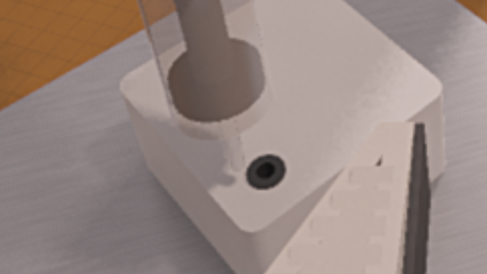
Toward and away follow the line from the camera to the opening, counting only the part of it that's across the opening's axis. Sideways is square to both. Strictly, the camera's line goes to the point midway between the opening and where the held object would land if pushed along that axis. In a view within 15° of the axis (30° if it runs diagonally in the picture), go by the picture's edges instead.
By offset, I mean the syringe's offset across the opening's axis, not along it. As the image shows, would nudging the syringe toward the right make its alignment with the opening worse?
No

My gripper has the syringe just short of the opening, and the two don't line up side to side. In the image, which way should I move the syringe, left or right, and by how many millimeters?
Right, 6.1 mm

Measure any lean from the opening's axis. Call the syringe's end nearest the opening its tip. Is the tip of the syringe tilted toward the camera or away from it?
toward
